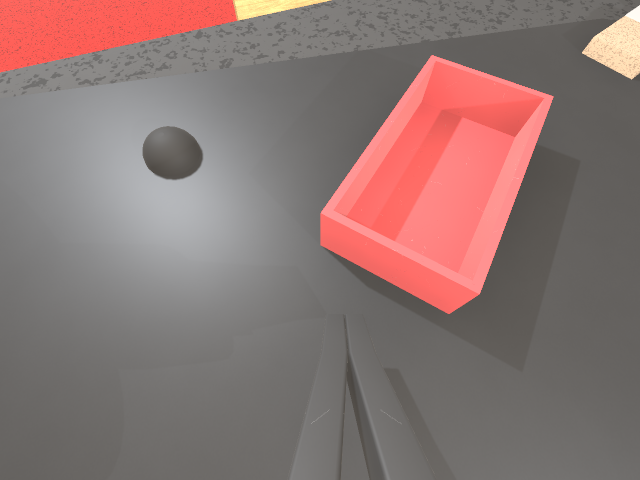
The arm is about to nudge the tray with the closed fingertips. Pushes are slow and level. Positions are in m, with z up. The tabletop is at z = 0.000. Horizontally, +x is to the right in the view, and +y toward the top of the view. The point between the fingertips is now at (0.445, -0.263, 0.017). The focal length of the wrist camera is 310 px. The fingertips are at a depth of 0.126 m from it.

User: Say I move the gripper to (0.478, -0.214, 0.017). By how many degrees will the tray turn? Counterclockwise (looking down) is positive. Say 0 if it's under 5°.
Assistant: 0
